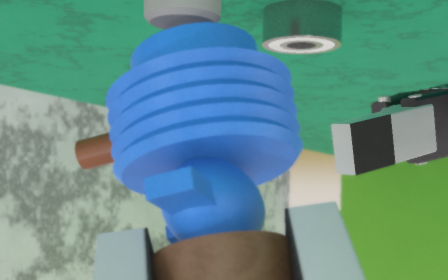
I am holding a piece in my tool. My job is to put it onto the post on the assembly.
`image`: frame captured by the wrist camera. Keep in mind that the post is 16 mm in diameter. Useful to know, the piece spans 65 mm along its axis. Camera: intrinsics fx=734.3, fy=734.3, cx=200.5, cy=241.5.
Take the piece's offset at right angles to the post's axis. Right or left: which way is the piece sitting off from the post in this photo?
right
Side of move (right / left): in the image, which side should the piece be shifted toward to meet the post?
Left
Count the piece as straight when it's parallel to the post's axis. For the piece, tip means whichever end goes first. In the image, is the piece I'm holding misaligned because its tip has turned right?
No
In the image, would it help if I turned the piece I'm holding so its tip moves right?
Yes
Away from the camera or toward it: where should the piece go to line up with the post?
Toward it
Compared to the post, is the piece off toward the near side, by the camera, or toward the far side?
Toward the far side, 2 mm.
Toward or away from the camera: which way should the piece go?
Toward the camera
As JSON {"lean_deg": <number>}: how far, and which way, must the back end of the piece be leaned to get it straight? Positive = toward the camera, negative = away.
{"lean_deg": -17}
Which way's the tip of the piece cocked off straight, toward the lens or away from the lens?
Away
